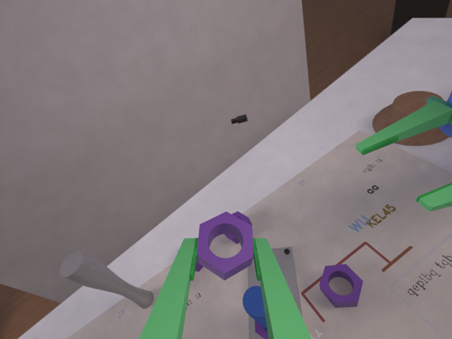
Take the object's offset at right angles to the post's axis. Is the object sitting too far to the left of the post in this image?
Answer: Yes
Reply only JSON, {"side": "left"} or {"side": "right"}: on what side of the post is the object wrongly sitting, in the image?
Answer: {"side": "left"}
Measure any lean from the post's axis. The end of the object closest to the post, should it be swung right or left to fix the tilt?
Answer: It should be swung right.
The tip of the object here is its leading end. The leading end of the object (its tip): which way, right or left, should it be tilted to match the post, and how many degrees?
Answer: Right, 18.8°
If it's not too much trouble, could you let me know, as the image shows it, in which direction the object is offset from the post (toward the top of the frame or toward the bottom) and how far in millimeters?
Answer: Toward the top of the frame, 20.8 mm
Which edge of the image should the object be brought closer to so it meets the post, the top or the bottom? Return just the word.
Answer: bottom
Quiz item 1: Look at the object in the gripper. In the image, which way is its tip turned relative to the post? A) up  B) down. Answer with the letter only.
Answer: A
